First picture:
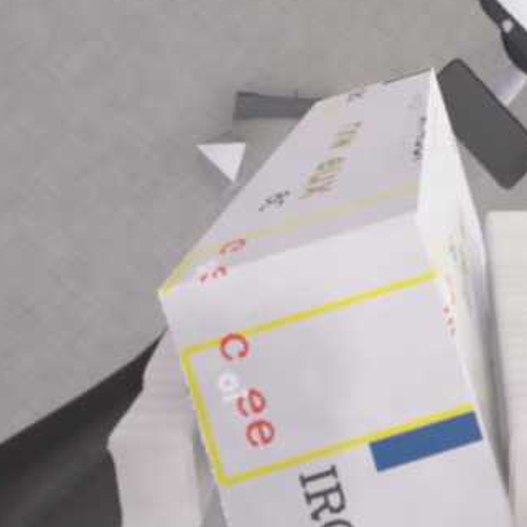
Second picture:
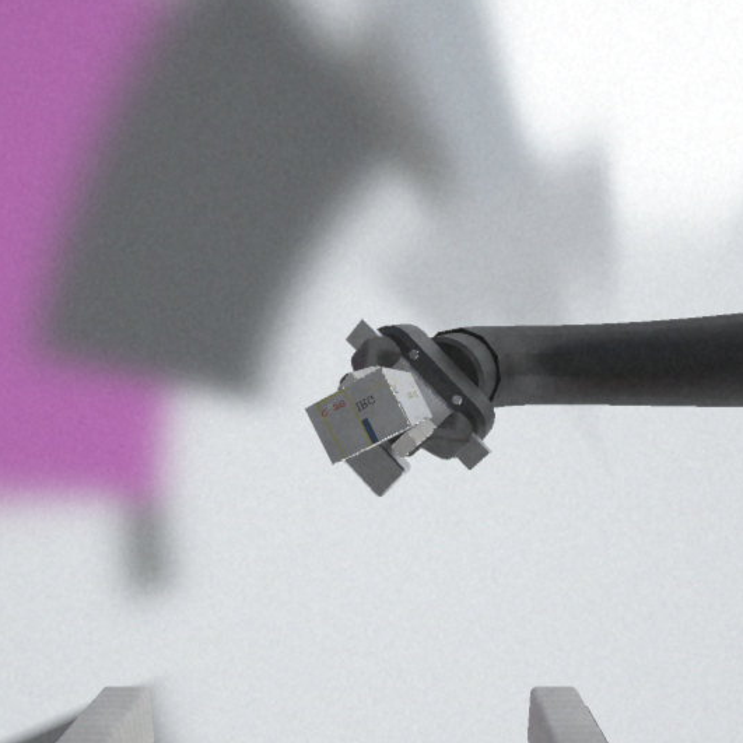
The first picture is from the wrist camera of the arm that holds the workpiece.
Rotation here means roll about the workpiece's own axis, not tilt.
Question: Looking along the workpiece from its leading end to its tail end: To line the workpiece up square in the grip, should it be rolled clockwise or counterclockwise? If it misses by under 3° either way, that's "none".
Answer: Counterclockwise
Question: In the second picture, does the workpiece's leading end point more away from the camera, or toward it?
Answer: Toward
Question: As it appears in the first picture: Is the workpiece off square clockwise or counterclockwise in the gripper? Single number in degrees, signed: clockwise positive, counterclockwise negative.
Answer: -17
